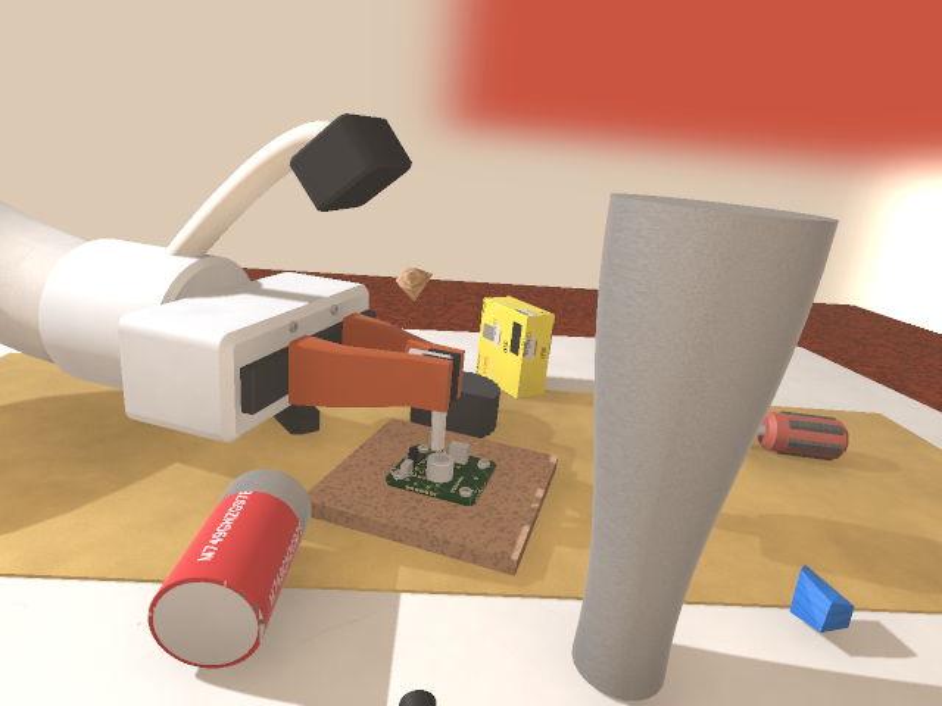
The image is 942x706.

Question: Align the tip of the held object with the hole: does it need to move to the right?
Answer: Yes

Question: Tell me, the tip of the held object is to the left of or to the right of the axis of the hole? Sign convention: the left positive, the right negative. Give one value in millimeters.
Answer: 2

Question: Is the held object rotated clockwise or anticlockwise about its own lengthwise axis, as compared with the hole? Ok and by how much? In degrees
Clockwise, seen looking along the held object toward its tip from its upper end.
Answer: Can't tell exactly from this view: probably between 7 degrees clockwise and 39 degrees anticlockwise. A closer look or another angle would help.

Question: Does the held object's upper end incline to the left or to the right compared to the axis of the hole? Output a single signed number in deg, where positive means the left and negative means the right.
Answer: 1

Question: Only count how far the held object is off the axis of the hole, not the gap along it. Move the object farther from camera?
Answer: Yes
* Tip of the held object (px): [436, 448]
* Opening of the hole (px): [441, 458]
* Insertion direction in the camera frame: [-0.10, 0.95, 0.31]
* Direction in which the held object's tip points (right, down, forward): [-0.08, 0.93, 0.35]
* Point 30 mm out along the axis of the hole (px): [446, 398]
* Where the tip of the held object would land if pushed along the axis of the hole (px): [435, 461]
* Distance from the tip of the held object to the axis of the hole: 4 mm
